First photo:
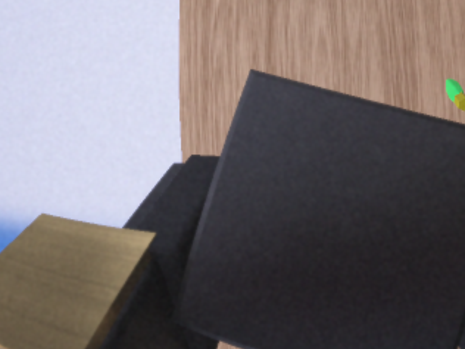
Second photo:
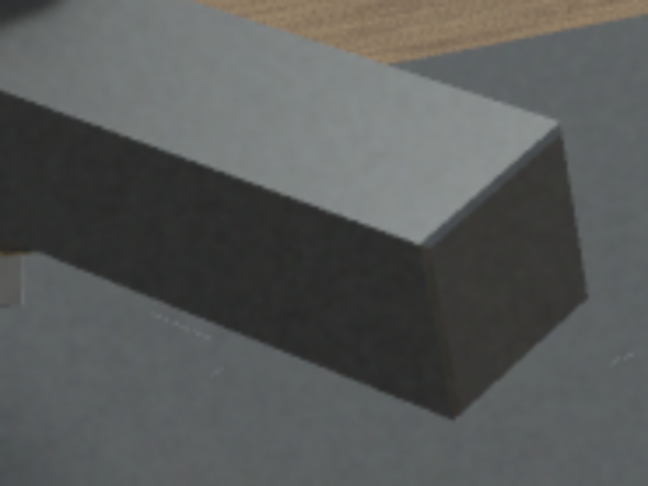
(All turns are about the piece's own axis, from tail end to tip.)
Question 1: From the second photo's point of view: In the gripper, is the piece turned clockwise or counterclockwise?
Counterclockwise
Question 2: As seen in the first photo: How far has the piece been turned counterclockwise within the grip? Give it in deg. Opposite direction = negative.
-15
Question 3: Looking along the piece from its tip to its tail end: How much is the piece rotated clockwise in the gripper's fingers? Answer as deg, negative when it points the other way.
-15
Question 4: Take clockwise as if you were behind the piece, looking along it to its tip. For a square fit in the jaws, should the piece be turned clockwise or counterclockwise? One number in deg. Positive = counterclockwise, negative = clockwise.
15
